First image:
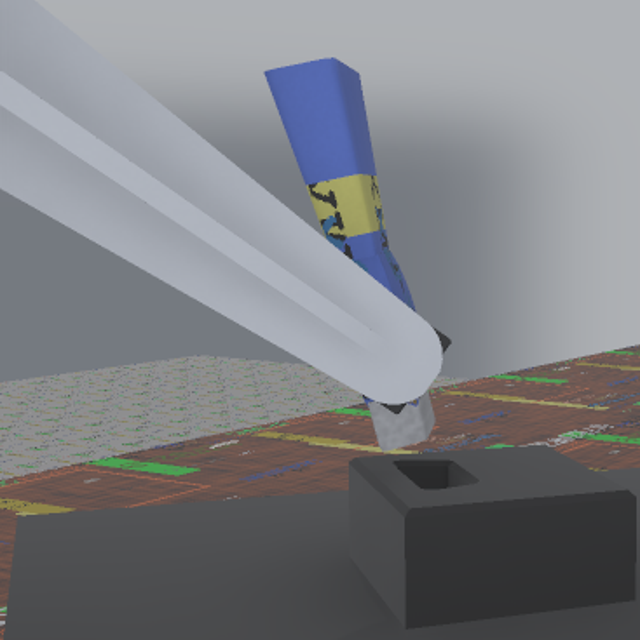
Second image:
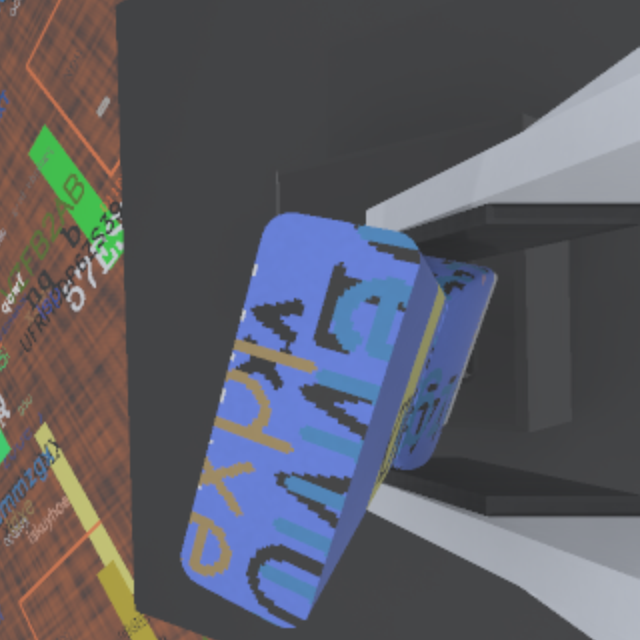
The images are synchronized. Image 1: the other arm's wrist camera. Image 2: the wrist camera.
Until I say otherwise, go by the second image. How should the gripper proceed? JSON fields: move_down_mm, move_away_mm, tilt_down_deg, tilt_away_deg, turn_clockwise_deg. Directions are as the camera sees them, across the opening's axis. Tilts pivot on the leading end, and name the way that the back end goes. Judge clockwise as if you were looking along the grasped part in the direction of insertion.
{"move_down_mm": -6.8, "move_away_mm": 3.1, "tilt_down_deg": -4, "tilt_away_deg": 13, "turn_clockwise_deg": -19}
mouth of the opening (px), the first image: [436, 472]
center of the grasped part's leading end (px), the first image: [410, 435]
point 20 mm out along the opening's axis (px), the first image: [435, 362]
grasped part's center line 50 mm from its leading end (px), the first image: [339, 165]
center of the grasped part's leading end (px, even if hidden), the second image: [441, 344]
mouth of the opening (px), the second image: [436, 299]
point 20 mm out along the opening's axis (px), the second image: [373, 298]
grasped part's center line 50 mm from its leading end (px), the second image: [343, 396]
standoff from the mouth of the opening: 5.8 mm
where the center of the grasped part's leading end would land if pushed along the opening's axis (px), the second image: [458, 343]
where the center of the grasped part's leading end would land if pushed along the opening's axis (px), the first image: [410, 466]
